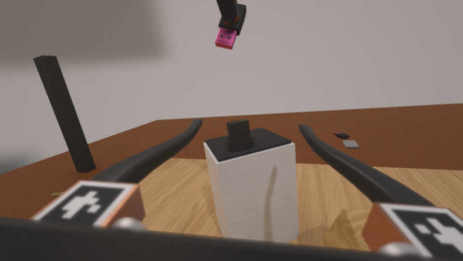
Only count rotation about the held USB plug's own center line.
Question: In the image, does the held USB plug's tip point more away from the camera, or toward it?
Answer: toward
